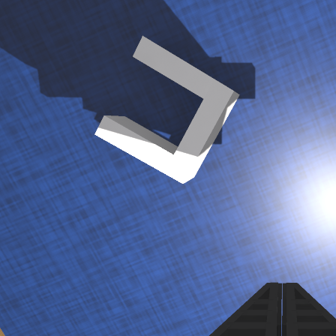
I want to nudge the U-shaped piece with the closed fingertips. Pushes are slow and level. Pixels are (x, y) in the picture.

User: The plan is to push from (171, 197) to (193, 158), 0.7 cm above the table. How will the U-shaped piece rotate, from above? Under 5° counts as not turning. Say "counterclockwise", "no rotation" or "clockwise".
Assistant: counterclockwise

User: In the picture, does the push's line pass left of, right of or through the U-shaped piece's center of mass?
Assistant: Right of it

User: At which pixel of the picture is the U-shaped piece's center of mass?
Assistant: (179, 118)

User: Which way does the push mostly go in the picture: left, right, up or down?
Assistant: up
